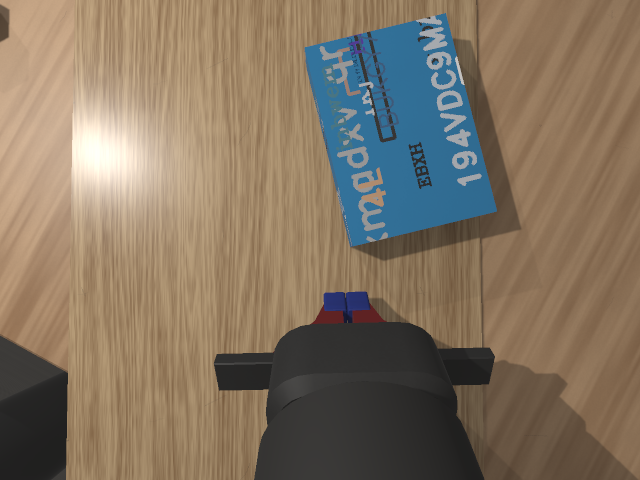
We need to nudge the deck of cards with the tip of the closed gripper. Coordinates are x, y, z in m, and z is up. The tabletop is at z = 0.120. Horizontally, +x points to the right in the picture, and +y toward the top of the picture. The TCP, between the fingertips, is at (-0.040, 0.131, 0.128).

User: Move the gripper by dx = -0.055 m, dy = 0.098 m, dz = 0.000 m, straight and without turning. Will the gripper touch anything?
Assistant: No

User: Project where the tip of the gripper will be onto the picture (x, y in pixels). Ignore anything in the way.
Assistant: (236, 104)

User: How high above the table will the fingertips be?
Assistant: 0.008 m

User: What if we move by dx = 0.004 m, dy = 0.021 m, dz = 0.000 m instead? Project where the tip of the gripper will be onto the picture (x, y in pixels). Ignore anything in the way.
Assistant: (353, 257)
